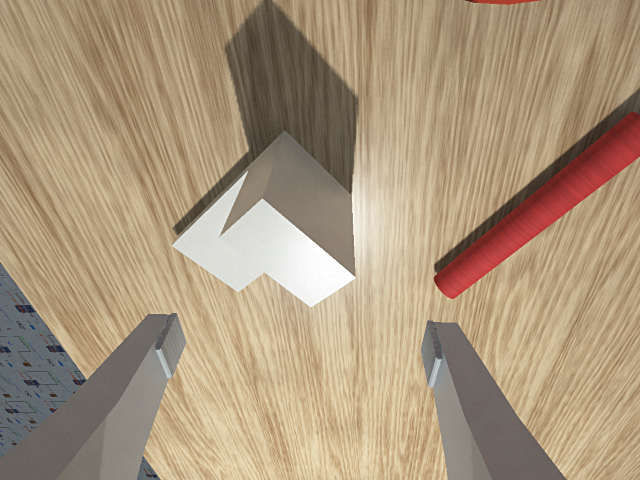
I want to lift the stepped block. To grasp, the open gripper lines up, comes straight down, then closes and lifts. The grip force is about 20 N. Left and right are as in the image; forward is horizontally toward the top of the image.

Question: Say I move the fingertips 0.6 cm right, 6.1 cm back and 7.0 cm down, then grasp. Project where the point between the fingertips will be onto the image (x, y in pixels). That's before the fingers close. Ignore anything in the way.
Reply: (325, 305)

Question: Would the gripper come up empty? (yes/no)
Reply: yes
